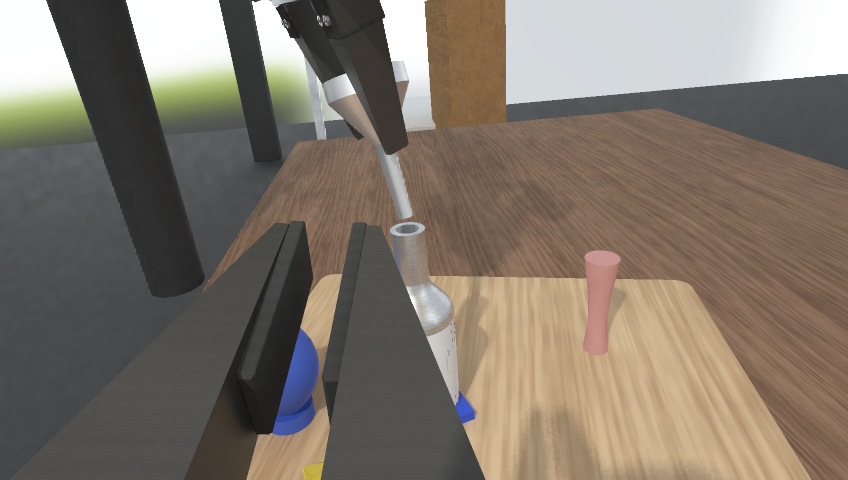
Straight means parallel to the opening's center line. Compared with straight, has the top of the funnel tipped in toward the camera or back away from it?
It has tipped 11 degrees back away from the camera.

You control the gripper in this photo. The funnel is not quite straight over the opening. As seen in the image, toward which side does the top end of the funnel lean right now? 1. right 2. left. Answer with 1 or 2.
2

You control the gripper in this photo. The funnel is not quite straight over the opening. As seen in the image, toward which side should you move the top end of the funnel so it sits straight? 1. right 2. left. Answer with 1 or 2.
1

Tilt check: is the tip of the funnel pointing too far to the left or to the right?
right

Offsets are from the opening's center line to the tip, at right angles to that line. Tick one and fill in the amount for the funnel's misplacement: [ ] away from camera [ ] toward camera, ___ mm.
Away from camera, 7.4 mm
